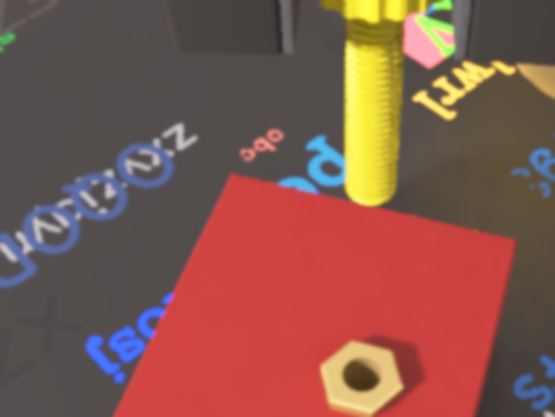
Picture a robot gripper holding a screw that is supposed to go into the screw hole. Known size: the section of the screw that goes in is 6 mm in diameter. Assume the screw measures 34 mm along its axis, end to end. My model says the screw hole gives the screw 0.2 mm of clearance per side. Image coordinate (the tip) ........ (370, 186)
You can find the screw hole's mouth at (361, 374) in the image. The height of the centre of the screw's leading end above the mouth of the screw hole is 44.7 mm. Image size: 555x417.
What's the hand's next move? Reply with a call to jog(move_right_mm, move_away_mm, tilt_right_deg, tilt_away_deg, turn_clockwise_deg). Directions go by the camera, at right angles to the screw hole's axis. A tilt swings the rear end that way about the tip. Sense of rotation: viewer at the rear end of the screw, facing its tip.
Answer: jog(0.0, -0.1, 0, 0, 0)
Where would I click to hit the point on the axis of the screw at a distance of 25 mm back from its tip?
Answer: (376, 19)
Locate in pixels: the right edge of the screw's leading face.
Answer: (395, 187)
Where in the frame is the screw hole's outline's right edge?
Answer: (381, 375)
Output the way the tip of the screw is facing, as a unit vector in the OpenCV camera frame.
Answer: [0.05, 0.60, 0.80]
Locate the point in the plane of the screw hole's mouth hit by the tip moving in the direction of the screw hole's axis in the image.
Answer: (361, 374)
